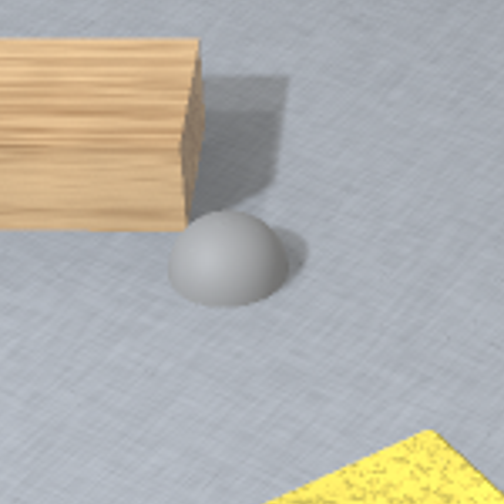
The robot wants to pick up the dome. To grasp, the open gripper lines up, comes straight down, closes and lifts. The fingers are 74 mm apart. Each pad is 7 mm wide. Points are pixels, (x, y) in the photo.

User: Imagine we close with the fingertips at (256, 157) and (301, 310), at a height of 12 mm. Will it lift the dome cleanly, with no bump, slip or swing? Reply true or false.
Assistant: false
